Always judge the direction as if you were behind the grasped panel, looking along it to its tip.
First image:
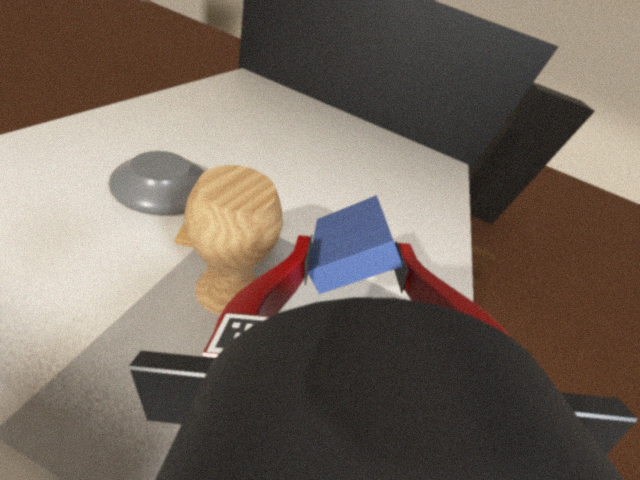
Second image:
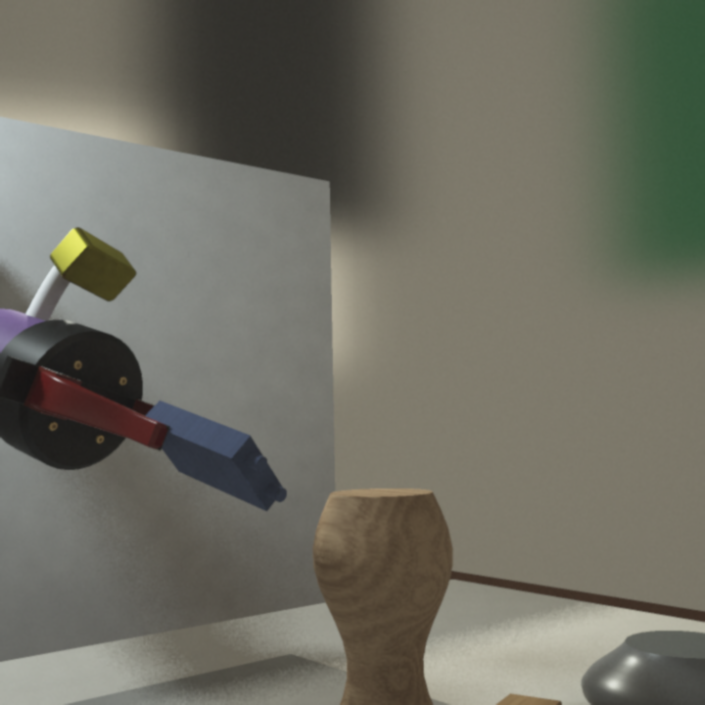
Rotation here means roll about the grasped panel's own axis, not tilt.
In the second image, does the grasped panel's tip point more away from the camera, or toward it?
Toward
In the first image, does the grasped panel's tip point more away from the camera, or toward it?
Away
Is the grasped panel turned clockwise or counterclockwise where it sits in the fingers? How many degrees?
Counterclockwise, 28°
